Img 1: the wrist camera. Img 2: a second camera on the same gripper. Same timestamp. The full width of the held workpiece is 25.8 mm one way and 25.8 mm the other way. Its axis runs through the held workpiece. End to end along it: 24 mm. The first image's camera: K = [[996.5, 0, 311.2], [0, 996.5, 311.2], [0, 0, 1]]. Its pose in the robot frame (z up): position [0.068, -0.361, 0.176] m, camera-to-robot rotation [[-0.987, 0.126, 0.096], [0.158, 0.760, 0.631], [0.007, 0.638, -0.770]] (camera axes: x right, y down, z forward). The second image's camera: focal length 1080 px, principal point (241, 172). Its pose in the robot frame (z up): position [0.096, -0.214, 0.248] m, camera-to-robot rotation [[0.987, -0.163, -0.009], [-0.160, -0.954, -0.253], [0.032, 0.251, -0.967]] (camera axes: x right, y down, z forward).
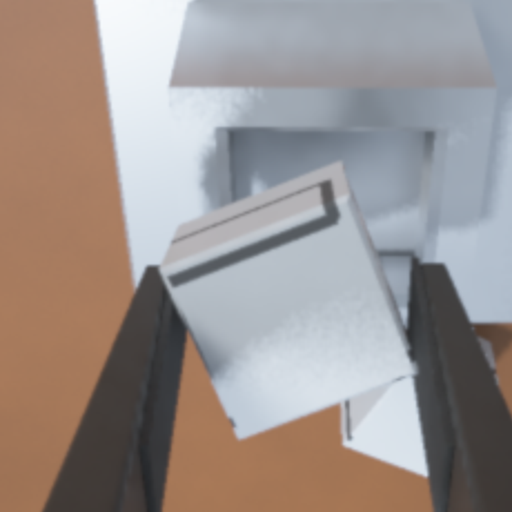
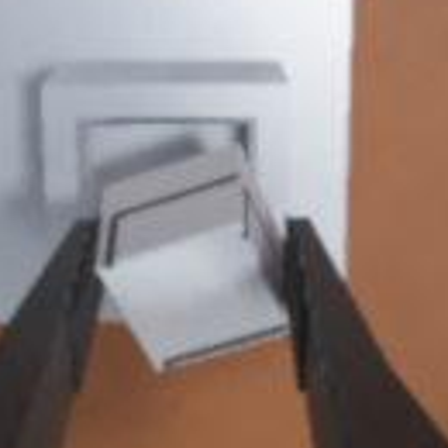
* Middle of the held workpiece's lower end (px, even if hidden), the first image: (292, 270)
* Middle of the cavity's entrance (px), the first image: (330, 223)
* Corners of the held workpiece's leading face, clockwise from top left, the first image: (184, 226), (338, 165), (395, 312), (248, 368)
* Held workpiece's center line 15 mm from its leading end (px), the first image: (291, 301)
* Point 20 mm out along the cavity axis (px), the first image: (333, 303)
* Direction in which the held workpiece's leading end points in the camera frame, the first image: [-0.02, -0.32, 0.95]
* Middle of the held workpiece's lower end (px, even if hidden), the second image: (198, 215)
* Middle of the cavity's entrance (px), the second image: (168, 204)
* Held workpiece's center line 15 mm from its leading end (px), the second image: (197, 268)
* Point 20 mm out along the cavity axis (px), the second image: (164, 236)
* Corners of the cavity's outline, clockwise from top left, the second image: (84, 127), (248, 126), (247, 279), (90, 281)
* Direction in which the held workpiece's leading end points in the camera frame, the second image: [-0.02, -0.58, 0.82]
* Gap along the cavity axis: 11 mm
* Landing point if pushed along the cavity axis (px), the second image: (198, 199)
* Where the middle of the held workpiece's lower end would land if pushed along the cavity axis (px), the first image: (292, 229)
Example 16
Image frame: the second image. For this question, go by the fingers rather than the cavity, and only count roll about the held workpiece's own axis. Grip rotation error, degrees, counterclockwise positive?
+21.5°
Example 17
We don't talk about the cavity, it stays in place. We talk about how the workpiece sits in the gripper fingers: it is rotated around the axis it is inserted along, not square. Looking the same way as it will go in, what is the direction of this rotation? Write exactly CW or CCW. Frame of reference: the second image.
CCW
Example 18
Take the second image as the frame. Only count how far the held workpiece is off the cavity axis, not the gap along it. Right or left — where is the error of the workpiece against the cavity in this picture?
Right
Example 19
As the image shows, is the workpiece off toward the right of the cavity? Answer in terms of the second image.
Yes
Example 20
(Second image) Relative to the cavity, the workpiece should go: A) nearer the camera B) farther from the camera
B
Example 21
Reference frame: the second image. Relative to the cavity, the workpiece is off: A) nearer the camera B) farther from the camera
A
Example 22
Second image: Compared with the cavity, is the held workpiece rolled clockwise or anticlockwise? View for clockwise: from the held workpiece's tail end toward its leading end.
Anticlockwise
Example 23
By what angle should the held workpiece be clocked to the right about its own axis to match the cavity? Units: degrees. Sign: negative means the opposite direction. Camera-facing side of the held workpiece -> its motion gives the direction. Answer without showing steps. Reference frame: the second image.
21.6
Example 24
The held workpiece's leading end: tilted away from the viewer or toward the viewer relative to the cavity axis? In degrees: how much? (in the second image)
20.7° toward
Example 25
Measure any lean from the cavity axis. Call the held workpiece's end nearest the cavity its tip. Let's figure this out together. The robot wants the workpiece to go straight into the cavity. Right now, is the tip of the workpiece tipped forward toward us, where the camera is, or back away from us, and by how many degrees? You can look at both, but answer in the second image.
Forward toward us, 20.7 degrees.
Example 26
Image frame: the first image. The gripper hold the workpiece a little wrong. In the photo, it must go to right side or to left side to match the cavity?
Right side
